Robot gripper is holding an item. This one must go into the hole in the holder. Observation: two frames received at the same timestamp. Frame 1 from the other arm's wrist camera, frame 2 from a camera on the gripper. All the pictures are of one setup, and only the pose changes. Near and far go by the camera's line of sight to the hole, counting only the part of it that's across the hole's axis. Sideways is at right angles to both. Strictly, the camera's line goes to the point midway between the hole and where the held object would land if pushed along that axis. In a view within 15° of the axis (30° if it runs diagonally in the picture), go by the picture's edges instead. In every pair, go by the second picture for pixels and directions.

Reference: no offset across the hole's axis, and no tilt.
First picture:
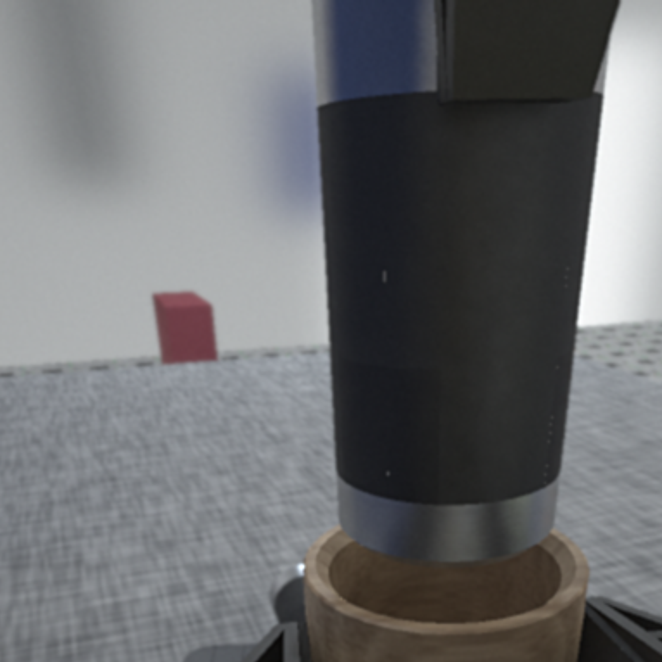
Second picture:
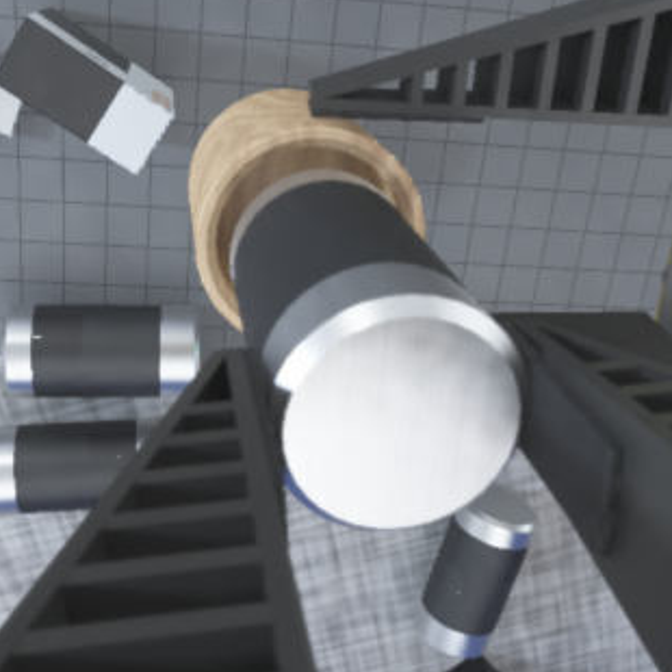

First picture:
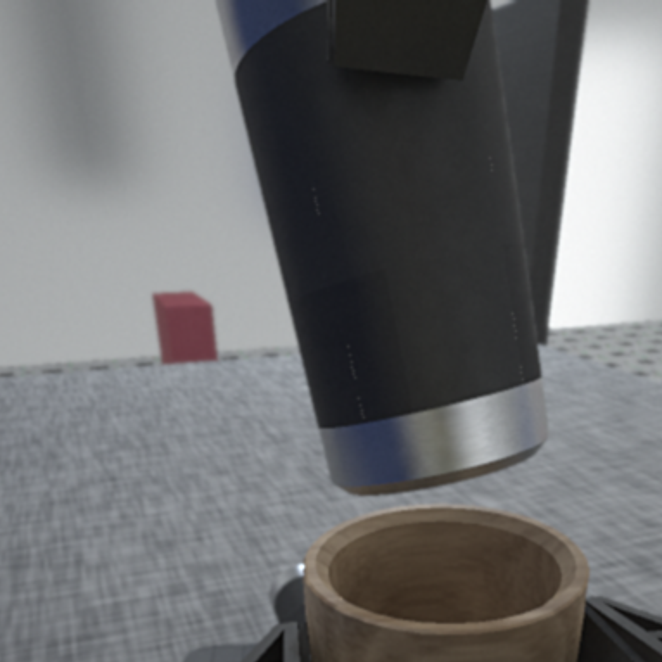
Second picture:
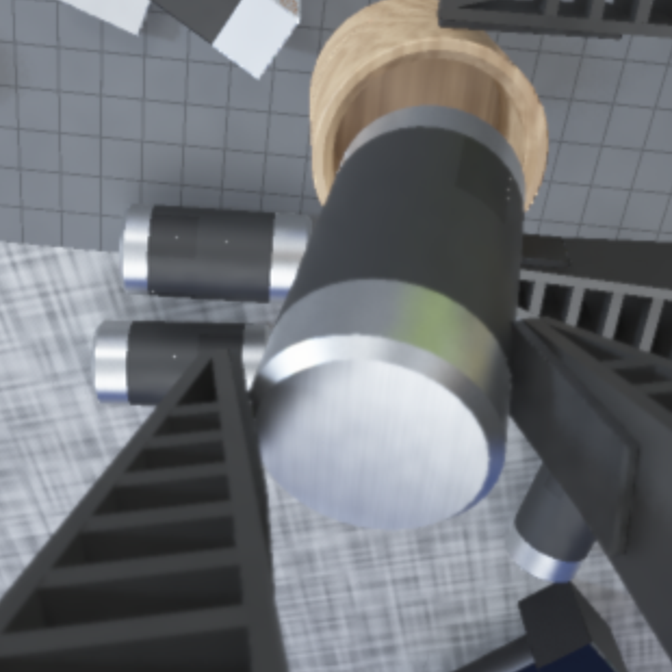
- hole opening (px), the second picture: (429, 160)
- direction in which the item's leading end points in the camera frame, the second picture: [0.25, -0.62, 0.75]

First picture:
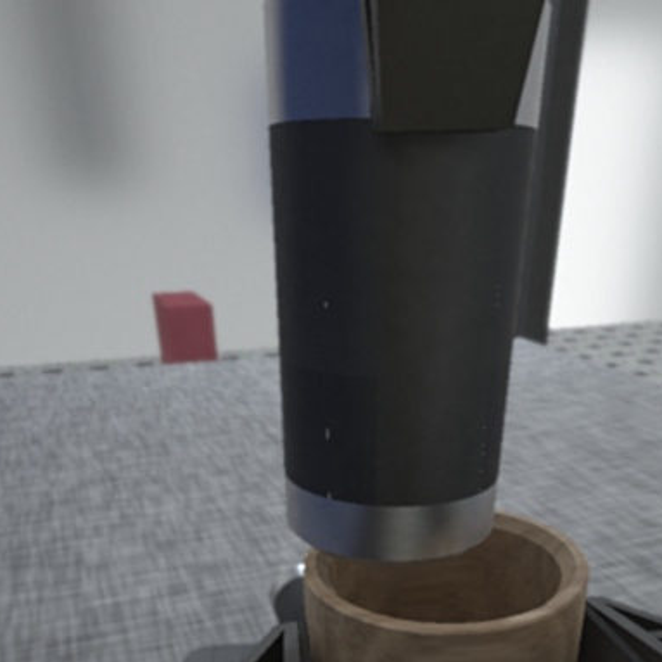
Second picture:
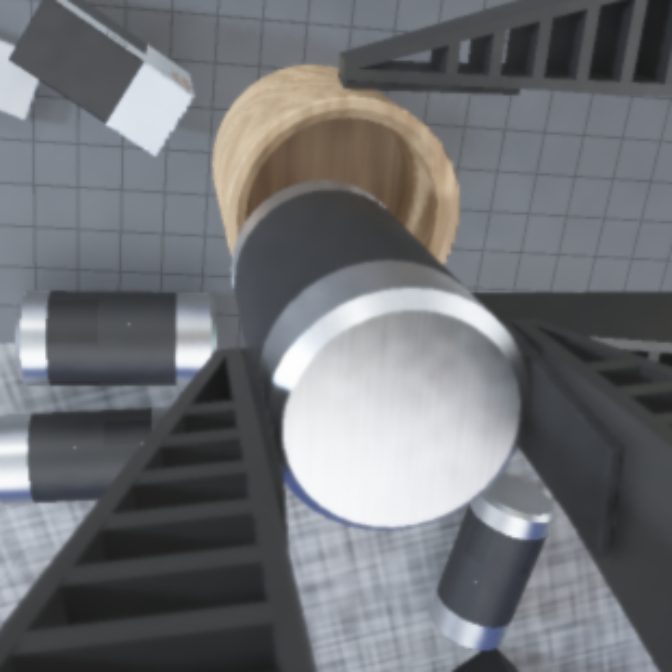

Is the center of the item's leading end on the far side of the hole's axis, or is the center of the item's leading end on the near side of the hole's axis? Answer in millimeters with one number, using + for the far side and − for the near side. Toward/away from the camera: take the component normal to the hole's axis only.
+4.2
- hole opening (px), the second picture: (344, 219)
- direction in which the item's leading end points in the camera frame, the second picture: [-0.11, -0.37, 0.92]

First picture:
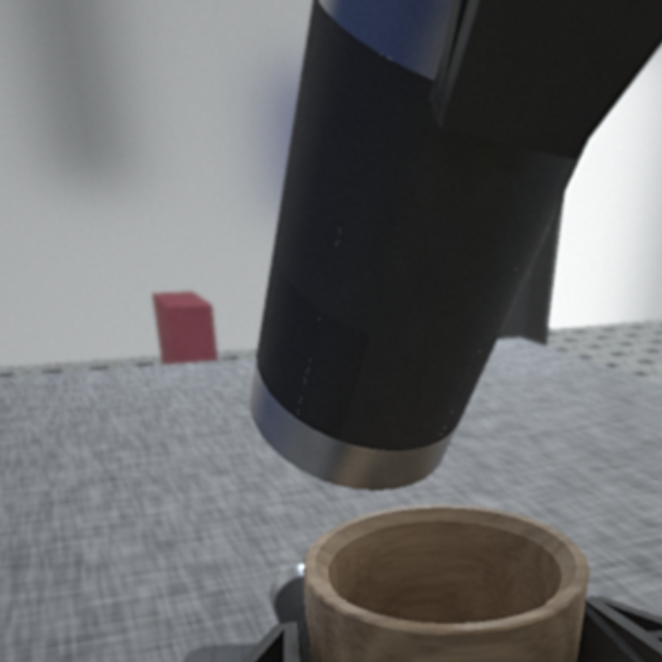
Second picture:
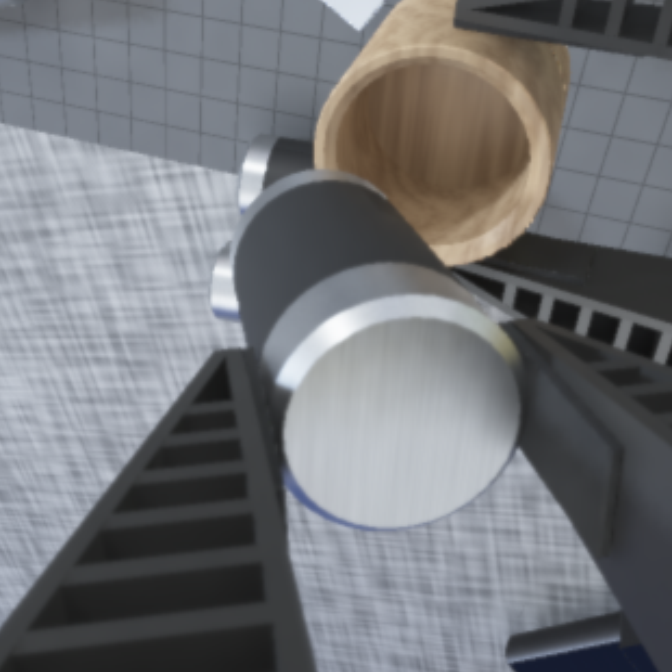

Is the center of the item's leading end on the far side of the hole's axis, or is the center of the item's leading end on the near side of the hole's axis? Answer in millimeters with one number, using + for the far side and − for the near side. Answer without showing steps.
+18.2
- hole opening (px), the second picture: (427, 164)
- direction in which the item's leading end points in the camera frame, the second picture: [-0.11, -0.41, 0.90]
